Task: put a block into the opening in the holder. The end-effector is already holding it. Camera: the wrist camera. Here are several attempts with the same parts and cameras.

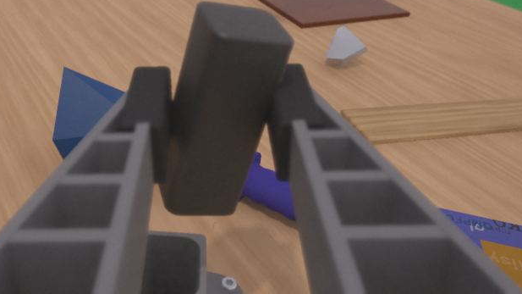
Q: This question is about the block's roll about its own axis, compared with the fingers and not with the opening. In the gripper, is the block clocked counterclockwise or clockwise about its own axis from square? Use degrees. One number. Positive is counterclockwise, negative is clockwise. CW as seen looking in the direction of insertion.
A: 15
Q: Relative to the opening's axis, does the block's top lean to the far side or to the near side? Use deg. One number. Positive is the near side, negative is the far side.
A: 0
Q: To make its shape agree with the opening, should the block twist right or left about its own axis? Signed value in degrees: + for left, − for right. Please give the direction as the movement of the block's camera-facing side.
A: 15
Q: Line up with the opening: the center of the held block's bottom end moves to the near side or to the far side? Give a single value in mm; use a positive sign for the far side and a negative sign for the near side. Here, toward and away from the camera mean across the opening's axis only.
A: -0.2
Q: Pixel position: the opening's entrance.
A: [160, 264]
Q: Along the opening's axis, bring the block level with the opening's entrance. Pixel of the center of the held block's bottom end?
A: [187, 265]
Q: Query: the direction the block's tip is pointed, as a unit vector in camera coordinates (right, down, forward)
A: [-0.23, 0.86, 0.46]

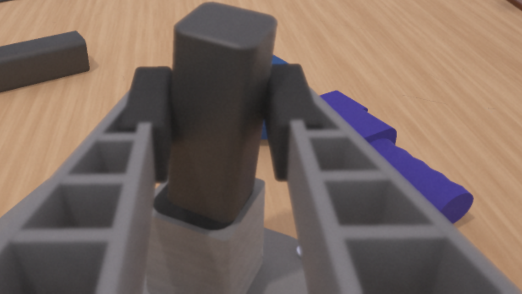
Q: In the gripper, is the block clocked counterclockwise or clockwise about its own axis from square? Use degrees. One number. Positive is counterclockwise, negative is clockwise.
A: -25
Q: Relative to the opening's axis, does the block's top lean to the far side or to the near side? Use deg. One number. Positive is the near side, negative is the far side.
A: 4
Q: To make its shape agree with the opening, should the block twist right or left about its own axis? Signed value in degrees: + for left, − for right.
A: 2
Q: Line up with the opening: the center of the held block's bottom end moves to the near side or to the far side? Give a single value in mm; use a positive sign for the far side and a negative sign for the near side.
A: 0.9
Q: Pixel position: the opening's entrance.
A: [203, 195]
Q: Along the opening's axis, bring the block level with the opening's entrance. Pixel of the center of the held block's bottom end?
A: [211, 197]
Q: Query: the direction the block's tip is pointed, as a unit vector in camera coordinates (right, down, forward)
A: [-0.05, 0.86, 0.51]

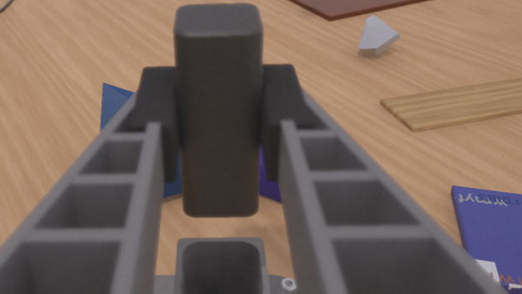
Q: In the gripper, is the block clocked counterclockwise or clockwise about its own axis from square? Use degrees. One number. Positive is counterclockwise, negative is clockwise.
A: 0
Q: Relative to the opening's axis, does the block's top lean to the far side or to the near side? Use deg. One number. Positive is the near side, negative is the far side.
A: 0
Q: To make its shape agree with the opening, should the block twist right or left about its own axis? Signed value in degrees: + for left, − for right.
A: 0
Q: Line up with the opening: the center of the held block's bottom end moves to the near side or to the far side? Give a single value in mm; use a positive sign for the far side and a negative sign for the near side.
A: 0.0
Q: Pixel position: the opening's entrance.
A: [221, 270]
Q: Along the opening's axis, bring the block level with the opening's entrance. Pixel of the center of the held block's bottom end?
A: [221, 270]
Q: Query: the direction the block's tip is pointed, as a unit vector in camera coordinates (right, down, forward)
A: [0.03, 0.89, 0.46]

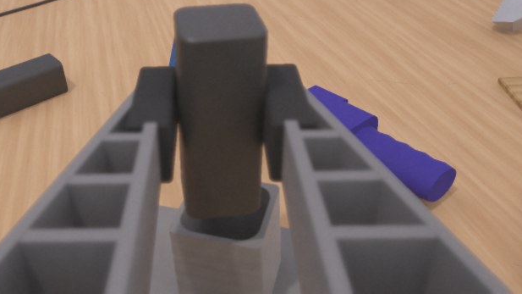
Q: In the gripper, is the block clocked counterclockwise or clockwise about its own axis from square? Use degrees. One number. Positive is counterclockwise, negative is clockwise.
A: 8
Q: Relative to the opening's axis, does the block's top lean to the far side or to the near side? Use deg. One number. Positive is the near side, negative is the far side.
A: 1
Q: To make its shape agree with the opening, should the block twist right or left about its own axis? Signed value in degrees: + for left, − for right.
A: 26
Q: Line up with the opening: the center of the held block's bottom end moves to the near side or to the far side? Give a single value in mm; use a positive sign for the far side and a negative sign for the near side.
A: 6.5
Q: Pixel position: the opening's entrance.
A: [225, 207]
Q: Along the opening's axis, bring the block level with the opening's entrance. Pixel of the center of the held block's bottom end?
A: [222, 226]
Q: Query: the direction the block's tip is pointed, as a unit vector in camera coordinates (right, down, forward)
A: [0.02, 0.87, 0.49]

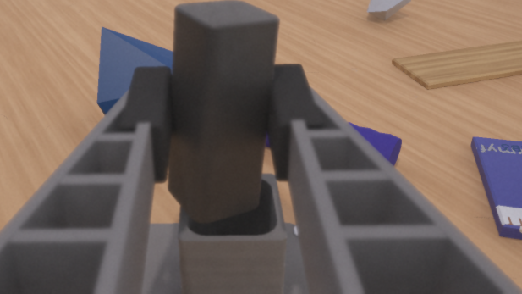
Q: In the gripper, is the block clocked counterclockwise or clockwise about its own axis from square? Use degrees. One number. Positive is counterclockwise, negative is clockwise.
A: 29
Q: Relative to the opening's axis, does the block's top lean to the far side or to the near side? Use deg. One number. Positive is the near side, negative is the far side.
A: -5
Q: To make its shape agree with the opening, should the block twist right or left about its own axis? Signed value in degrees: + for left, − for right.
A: 29
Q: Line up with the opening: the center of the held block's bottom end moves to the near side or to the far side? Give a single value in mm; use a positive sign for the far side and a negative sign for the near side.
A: 0.4
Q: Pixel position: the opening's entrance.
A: [230, 204]
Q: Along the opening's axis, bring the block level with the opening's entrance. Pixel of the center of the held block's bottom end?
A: [212, 205]
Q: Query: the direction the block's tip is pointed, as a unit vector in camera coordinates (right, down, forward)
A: [-0.05, 0.92, 0.38]
